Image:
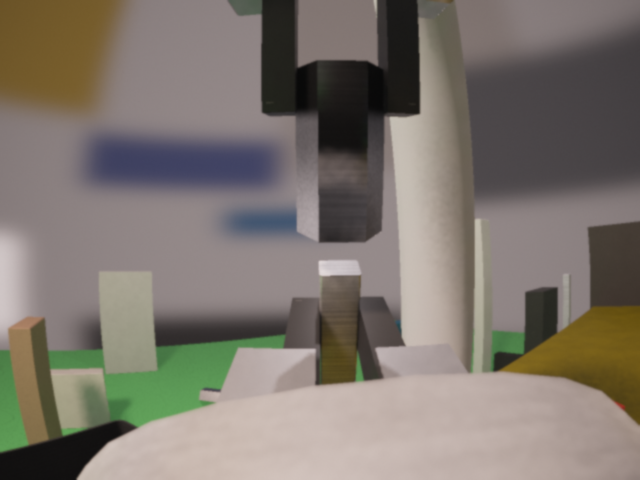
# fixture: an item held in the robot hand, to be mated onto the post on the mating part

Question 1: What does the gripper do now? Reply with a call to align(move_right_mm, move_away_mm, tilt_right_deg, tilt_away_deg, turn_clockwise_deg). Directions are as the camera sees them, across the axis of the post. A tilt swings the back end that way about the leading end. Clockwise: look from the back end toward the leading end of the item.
align(0.0, 0.0, 0, 0, 0)
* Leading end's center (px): (339, 232)
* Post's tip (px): (339, 267)
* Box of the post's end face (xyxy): [319, 260, 361, 275]
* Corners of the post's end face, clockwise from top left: (319, 260), (357, 260), (361, 274), (319, 275)
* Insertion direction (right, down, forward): [0.01, 0.96, 0.28]
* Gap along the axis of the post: 11.5 mm
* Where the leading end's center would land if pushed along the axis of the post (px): (339, 267)
